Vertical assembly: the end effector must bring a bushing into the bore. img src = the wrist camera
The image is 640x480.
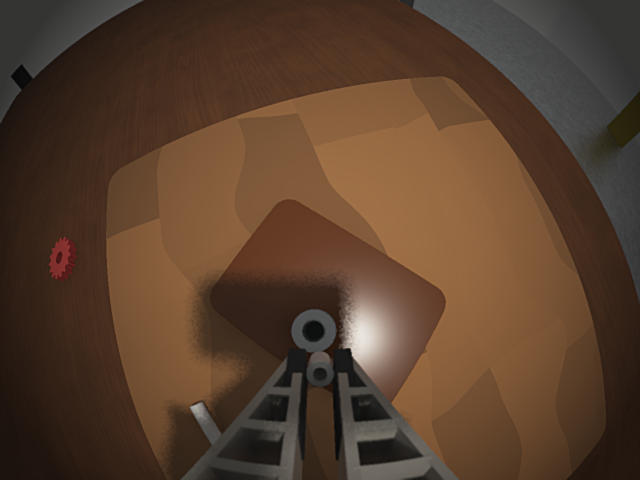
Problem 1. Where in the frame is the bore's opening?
(313, 331)
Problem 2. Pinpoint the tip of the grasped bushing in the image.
(320, 361)
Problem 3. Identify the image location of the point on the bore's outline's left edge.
(302, 331)
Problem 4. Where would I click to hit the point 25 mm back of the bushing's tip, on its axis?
(320, 371)
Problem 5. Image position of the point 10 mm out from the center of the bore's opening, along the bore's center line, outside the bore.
(312, 331)
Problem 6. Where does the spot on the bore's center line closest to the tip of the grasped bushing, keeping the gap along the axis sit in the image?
(313, 331)
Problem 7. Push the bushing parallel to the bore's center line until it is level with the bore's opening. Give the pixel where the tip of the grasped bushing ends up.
(320, 360)
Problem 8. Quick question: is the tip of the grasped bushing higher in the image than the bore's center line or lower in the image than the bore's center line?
Lower
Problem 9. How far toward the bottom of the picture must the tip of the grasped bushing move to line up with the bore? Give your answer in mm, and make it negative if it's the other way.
-12.3
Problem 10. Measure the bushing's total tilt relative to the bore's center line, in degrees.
0 degrees
